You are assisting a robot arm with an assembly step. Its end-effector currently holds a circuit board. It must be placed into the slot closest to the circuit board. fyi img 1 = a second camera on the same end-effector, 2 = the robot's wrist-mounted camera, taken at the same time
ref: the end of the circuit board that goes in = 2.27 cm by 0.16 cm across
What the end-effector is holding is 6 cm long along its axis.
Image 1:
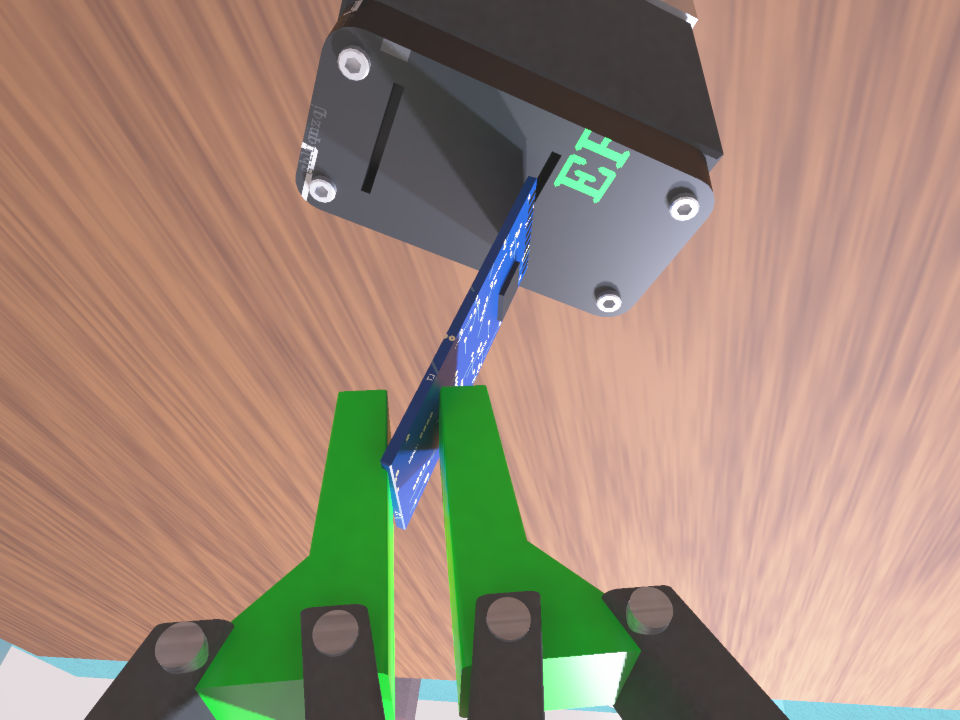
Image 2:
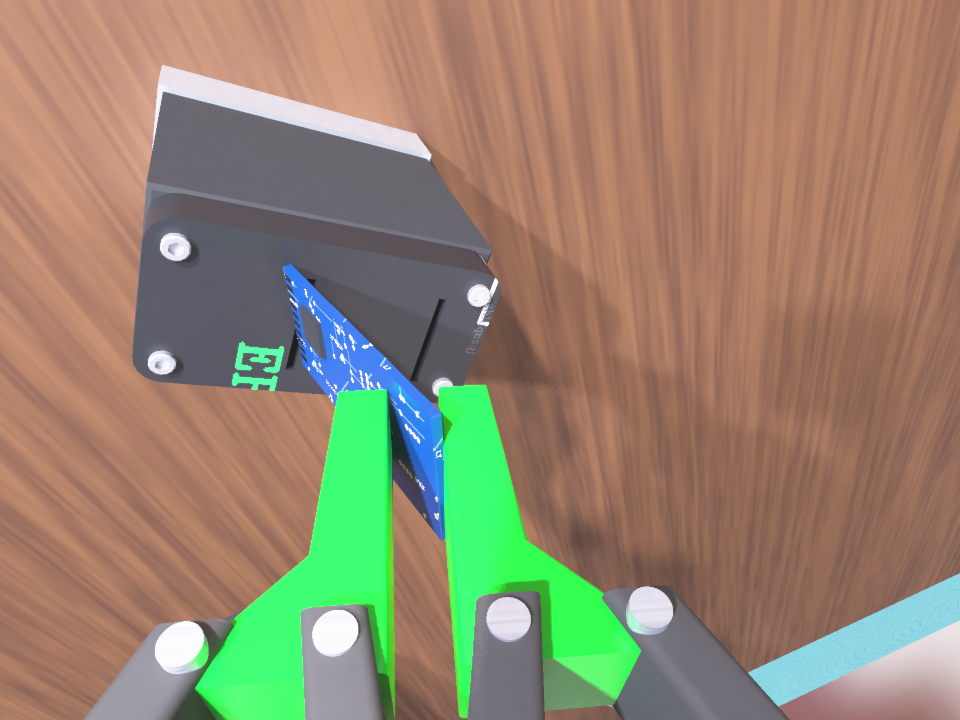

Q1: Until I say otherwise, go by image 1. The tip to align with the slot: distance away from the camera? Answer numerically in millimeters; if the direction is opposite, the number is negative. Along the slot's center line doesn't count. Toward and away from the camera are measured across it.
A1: -4
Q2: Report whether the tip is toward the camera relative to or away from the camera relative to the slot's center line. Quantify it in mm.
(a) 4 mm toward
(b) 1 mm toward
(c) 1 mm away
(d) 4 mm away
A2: d
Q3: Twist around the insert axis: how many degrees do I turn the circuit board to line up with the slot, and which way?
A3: 19.7°, clockwise
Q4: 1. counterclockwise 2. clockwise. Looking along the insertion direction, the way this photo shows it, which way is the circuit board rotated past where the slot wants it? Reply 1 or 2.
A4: 1
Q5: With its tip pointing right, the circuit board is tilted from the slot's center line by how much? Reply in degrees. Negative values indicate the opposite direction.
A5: 14.4
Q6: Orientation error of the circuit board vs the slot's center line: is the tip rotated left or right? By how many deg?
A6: right, 14.4 degrees
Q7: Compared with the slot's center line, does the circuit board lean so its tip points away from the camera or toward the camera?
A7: toward
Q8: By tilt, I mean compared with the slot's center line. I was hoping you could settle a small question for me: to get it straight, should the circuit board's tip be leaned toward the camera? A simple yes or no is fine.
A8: No
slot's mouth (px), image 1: (528, 203)
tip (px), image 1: (528, 224)
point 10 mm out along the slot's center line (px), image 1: (525, 236)
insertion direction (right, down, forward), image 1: [0.12, -0.75, 0.65]
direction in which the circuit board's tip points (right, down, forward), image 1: [0.36, -0.77, 0.53]
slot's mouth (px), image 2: (300, 326)
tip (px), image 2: (296, 316)
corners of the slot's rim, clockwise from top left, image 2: (307, 278), (316, 279), (294, 370), (285, 369)
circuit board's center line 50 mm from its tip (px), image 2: (409, 444)
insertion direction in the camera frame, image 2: [-0.31, -0.59, 0.75]
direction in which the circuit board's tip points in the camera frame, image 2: [-0.53, -0.44, 0.73]
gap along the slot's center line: 2 mm
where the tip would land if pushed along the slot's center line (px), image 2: (296, 312)
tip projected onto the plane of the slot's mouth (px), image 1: (528, 219)
